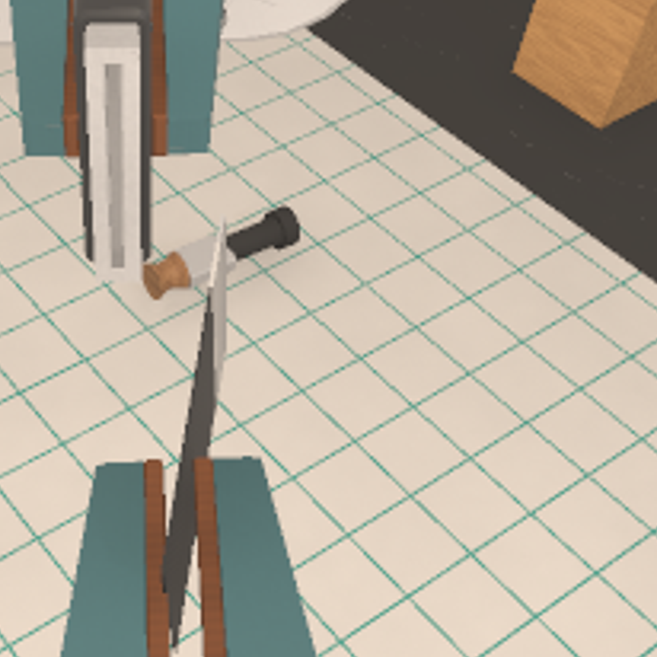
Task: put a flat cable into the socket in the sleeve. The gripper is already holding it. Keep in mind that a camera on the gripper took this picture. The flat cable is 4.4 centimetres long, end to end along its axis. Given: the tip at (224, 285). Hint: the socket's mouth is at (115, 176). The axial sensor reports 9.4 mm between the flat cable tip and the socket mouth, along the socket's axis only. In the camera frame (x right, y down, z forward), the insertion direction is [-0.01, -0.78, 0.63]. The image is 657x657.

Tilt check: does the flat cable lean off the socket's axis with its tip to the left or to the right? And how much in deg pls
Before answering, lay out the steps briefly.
Tip at (224, 285)
30 mm back along its center line: (188, 503)
If it were straight, that would be at (240, 469)
The difference has a component of 52.4 px to the left
At about 9.0 px/mm, that's 52.4 / 9.0 = 5.8 mm
Its rear end leans asin(5.8 / 30) = 11° that way, so its tip points to the right
=> 11 degrees right

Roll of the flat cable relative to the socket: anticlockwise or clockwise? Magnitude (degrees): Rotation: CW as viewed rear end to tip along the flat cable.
3 degrees anticlockwise

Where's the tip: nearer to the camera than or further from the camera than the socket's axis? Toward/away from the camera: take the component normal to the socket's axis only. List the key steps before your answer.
Tip at (224, 285), socket at (115, 176)
Gap along the axis ≈ 9.4 mm
Pushed straight in, it lands at (219, 237)
Its miss has a component of 67.2 px further from the camera
Scale that way ≈ 6.47 px/mm
Offset = 67.2 / 6.47 = 10.4 mm
=> further

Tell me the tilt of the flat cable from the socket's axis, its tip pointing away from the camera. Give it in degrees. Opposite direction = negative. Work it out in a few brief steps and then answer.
If it were straight, the flat cable would be seen about 41° from end-on
It's seen about 56° from end-on
Its rear end leans 56 - 41 = 15° further from the camera, so its tip points nearer to the camera
=> -15

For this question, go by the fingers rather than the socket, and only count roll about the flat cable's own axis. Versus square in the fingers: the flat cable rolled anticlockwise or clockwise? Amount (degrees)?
1 degree anticlockwise

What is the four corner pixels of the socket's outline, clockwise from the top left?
(105, 66), (119, 66), (124, 269), (112, 269)
